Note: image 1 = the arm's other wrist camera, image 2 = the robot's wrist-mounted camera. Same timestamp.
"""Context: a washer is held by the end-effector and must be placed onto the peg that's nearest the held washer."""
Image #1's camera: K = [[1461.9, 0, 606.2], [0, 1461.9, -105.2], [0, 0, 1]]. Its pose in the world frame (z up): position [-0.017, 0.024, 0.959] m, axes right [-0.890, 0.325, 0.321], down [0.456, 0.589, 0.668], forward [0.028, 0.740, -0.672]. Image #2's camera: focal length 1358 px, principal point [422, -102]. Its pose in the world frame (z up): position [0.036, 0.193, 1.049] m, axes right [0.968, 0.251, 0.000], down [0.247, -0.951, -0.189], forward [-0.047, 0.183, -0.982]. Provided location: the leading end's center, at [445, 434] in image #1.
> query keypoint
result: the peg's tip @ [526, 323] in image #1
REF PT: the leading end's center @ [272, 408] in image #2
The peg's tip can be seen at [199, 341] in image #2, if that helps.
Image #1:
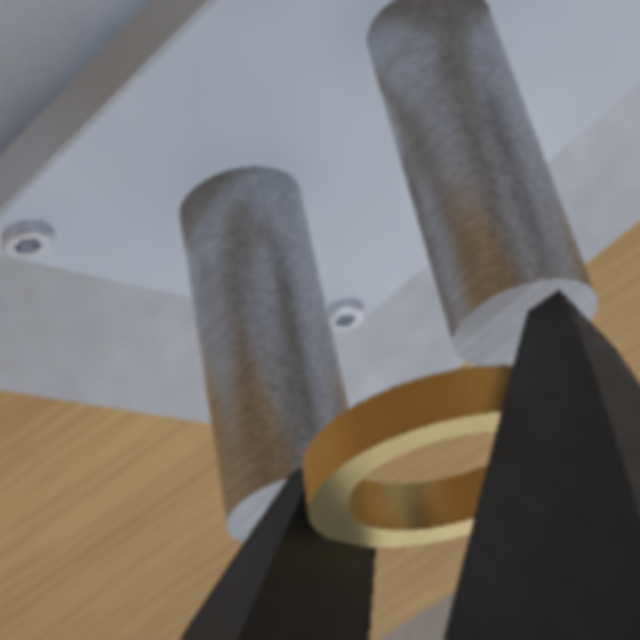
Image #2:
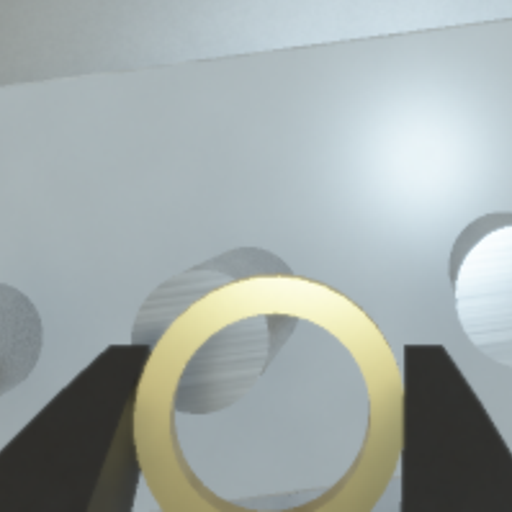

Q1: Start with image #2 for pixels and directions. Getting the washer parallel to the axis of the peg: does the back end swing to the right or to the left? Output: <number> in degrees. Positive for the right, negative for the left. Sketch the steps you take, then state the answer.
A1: Leading end at [272, 408]
10 mm back along its center line: [269, 426]
If it were straight, that would be at [261, 425]
The difference has a component of 7.2 px to the right
At about 9.61 px/mm, that's 7.2 / 9.61 = 0.7 mm
Its back end leans asin(0.7 / 10) = 4° that way, so its leading end points to the left
Answer: -4

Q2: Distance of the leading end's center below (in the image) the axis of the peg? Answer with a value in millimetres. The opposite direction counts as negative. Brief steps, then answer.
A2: Leading end at [272, 408], peg at [199, 341]
Gap along the axis ≈ 9.0 mm
Pushed straight on, it lands at [280, 394]
Its miss has a component of 52.9 px toward the bottom of the picture
Scale that way ≈ 8.86 px/mm
Offset = 52.9 / 8.86 = 6.0 mm
Answer: 6.0
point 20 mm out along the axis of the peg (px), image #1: [583, 497]
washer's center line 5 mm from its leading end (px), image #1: [454, 482]
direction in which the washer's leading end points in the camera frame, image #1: [-0.26, -0.71, 0.66]
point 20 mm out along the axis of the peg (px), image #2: [168, 366]
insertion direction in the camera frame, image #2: [0.00, 0.19, 0.98]
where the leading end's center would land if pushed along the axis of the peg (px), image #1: [424, 357]
